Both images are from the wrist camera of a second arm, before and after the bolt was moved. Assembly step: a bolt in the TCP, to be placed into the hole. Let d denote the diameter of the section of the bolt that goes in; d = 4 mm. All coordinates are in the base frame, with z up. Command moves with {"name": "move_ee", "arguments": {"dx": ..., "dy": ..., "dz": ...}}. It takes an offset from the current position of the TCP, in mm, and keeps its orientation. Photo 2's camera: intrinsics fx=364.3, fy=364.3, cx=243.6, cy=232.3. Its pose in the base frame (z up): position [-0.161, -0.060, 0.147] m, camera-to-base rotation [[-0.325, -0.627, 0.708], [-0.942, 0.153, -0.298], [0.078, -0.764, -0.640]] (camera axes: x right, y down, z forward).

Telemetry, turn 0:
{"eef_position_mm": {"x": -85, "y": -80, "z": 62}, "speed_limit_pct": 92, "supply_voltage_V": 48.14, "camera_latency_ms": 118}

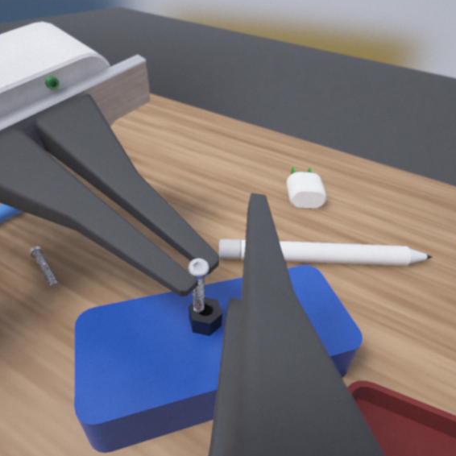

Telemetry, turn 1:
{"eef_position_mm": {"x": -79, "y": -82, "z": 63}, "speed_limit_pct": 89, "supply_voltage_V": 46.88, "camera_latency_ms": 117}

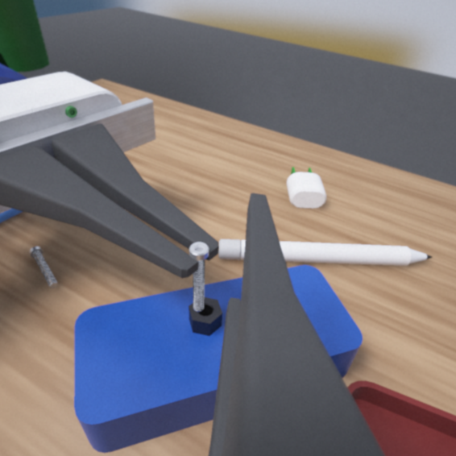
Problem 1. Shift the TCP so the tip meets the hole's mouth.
{"name": "move_ee", "arguments": {"dx": 2, "dy": -3, "dz": -5}}
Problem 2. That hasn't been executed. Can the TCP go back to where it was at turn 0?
{"name": "move_ee", "arguments": {"dx": -6, "dy": 2, "dz": -1}}
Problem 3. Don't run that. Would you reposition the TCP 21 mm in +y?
{"name": "move_ee", "arguments": {"dx": 0, "dy": 21, "dz": 0}}
